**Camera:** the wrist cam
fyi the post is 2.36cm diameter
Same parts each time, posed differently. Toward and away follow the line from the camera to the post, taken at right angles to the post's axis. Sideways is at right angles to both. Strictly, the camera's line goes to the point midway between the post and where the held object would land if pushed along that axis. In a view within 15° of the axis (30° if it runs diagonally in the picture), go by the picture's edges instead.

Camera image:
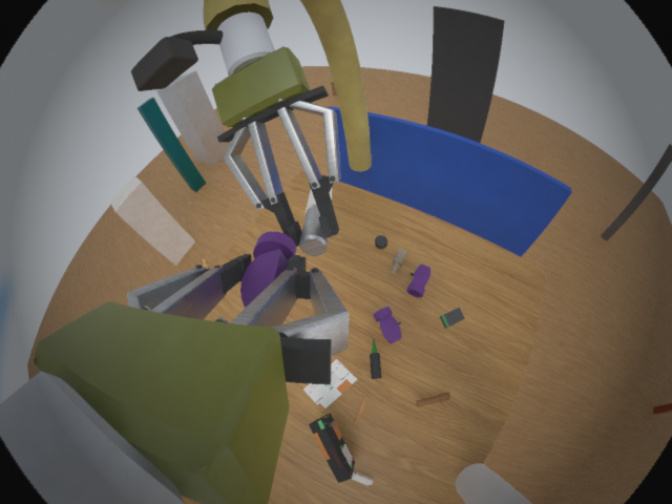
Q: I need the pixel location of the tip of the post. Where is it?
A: (313, 247)
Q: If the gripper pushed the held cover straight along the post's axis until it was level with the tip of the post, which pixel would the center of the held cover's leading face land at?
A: (276, 246)

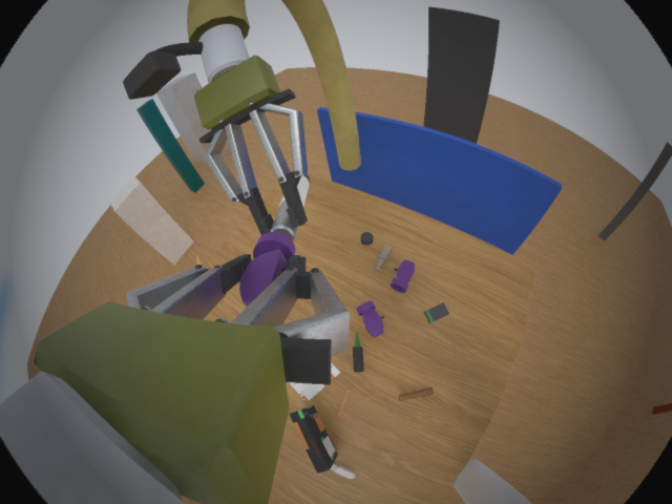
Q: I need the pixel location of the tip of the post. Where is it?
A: (281, 237)
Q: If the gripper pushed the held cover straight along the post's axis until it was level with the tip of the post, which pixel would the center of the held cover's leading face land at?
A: (279, 237)

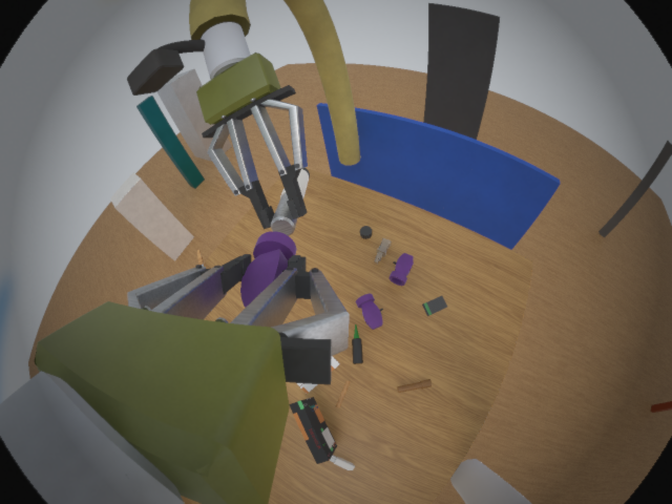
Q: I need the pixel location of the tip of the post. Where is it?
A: (282, 228)
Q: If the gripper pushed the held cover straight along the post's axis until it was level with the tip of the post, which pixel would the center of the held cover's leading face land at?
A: (282, 228)

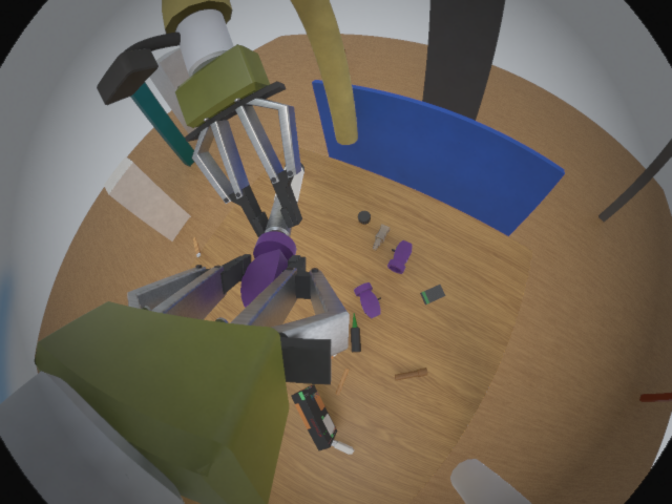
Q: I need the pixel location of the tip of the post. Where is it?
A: (276, 237)
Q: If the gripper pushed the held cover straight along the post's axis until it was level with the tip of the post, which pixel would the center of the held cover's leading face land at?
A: (278, 236)

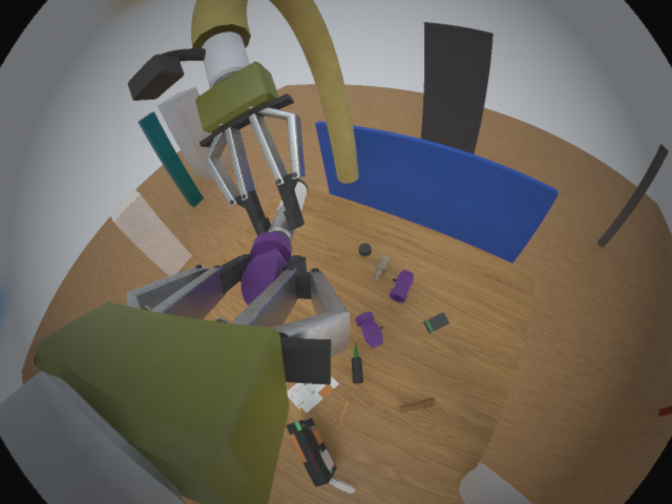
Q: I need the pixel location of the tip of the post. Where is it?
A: (278, 239)
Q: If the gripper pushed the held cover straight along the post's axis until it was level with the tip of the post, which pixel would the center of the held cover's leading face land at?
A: (275, 239)

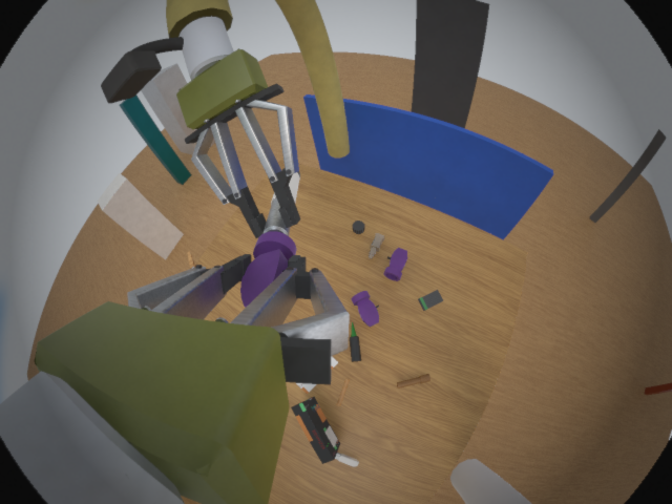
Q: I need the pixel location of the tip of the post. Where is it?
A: (275, 237)
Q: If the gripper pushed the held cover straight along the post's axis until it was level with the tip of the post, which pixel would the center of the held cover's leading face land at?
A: (278, 237)

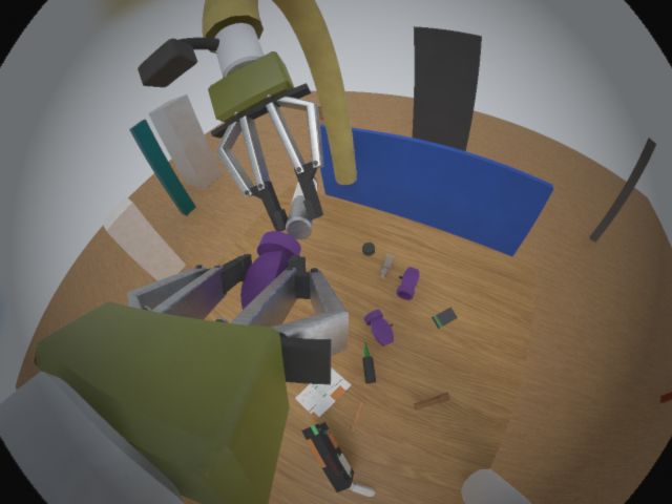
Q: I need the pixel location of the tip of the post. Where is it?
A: (298, 230)
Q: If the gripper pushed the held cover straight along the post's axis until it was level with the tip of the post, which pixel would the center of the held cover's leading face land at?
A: (283, 235)

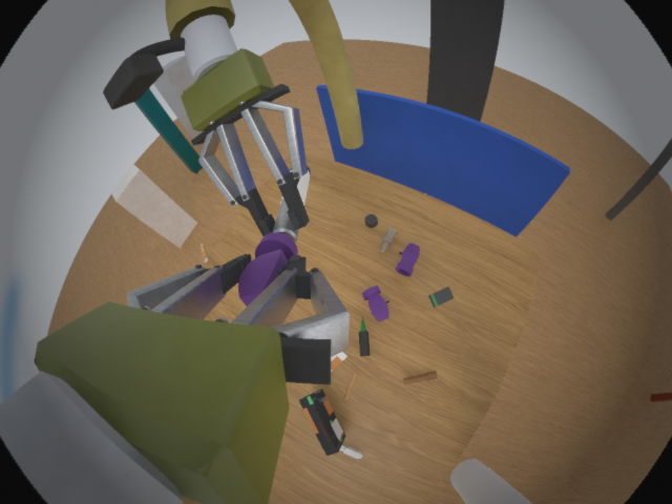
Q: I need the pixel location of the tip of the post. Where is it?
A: (283, 239)
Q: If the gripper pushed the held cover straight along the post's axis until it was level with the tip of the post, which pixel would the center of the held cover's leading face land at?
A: (280, 239)
